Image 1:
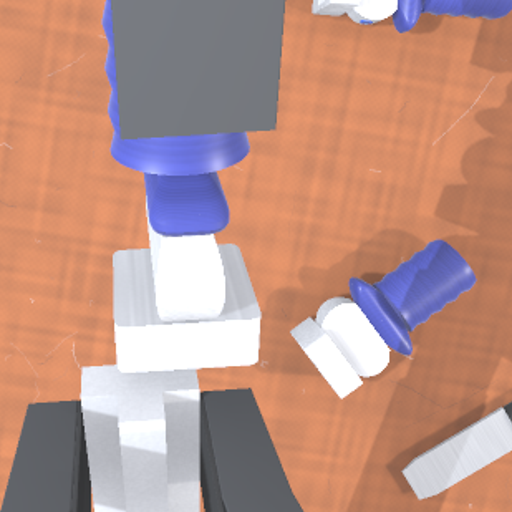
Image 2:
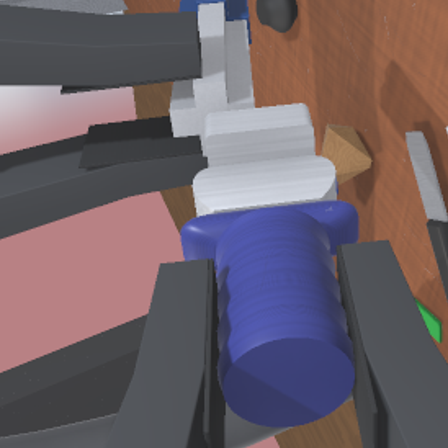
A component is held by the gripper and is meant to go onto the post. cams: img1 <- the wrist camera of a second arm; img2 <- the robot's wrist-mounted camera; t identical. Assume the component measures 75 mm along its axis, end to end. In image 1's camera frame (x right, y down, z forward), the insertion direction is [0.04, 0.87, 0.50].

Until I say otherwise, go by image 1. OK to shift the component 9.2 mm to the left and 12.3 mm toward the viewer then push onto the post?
Yes. It's already straight, so go ahead.
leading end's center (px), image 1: [182, 326]
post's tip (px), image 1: [139, 377]
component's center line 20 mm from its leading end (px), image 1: [181, 244]
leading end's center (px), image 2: [260, 150]
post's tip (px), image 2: [213, 119]
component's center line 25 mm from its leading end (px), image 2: [267, 207]
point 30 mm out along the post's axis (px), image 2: [212, 185]
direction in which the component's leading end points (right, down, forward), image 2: [-0.10, -0.45, 0.89]
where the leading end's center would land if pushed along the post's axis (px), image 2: [260, 145]
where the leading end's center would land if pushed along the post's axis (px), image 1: [182, 336]
